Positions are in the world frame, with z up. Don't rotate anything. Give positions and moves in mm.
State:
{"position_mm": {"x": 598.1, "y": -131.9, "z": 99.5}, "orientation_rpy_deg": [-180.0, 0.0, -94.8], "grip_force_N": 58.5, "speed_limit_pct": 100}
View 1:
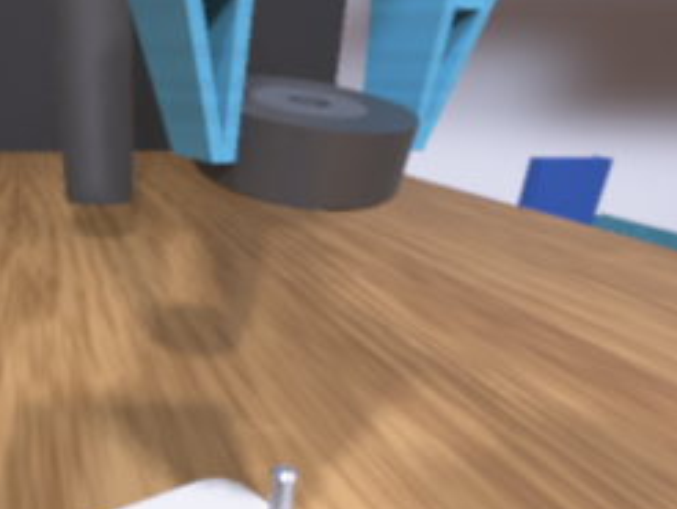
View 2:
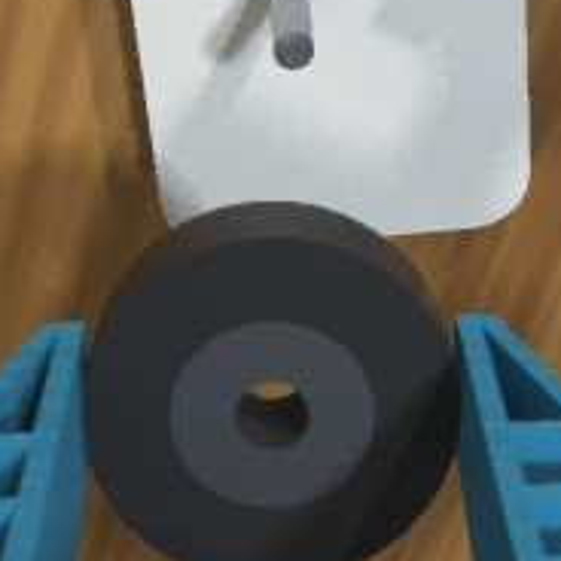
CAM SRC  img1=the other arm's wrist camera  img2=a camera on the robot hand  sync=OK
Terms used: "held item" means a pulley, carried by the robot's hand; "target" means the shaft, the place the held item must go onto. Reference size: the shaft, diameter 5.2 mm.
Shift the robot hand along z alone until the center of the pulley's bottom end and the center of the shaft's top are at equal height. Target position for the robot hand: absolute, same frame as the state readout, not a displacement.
{"x": 598.1, "y": -131.9, "z": 47.8}

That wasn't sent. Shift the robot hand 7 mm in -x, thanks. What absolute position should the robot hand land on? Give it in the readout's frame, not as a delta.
{"x": 591.1, "y": -131.9, "z": 99.5}

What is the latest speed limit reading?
100%
